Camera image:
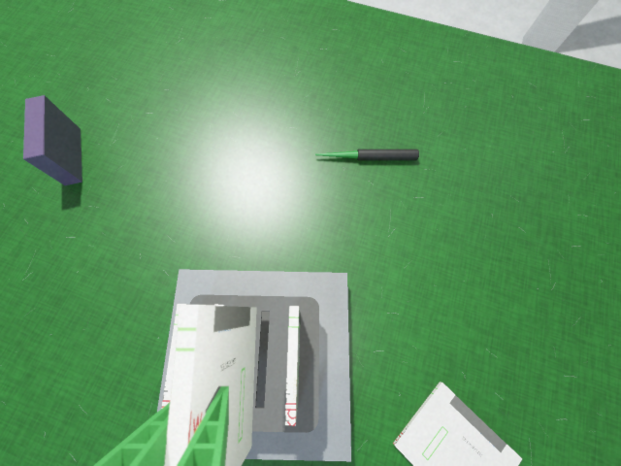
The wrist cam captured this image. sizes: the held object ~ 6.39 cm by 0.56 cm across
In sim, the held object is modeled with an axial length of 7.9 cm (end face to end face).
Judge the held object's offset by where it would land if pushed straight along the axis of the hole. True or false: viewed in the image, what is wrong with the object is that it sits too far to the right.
True
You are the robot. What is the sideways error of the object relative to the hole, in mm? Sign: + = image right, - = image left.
+3 mm
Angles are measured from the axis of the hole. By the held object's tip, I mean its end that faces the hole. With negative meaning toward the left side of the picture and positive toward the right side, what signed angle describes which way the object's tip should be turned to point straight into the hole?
-4°
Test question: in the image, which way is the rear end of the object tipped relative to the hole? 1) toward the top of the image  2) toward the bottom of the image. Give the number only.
2
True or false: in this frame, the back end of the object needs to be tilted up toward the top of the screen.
True
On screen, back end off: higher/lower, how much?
Lower, 5°
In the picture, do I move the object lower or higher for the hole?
Move it higher in the picture.
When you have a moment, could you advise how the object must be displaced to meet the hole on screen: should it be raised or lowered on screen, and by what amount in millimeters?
Raised, 4 mm
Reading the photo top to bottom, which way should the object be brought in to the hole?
Toward the top
